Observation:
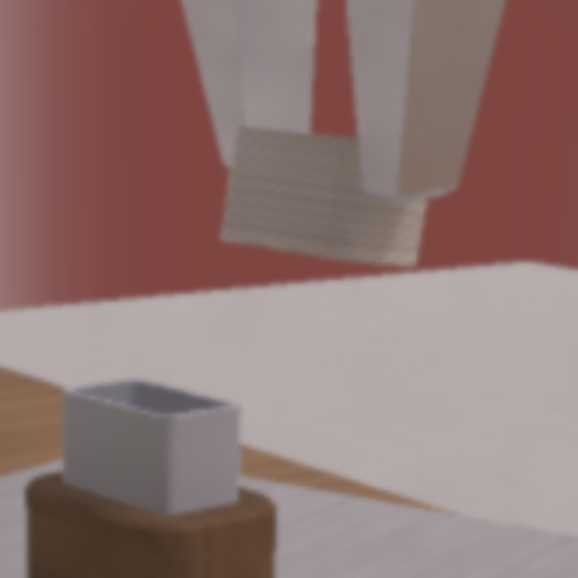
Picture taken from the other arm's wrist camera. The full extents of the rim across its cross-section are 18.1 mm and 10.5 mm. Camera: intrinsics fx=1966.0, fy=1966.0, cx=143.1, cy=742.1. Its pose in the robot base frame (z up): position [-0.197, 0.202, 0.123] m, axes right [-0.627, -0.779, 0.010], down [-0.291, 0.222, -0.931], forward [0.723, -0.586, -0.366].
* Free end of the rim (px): [150, 397]
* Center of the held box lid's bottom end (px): [316, 253]
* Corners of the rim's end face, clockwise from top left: [56, 389], [135, 377], [247, 405], [167, 418]
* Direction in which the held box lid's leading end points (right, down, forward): [-0.13, 0.95, 0.28]
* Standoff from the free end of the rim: 11 mm
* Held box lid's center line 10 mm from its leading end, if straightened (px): [320, 160]
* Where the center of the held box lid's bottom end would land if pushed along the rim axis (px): [312, 355]
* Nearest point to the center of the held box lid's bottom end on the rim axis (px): [151, 284]

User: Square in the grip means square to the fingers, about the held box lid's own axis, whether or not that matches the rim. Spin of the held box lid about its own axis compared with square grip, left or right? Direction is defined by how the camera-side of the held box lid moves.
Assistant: Right

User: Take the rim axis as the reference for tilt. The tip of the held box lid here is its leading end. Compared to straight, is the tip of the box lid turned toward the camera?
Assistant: Yes

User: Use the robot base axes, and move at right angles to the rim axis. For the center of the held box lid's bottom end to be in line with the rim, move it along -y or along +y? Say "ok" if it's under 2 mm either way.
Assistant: +y

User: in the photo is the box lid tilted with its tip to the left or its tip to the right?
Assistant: left

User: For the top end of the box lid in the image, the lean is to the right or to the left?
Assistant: right

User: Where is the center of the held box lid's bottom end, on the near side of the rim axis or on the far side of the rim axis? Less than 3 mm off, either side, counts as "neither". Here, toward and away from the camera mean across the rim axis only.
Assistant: Far side

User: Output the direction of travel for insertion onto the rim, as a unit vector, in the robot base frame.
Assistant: [0.00, 0.00, -1.00]

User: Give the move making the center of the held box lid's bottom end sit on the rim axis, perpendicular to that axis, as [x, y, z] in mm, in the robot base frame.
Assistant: [-7.7, 29.9, 0.0]
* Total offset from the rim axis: 31 mm
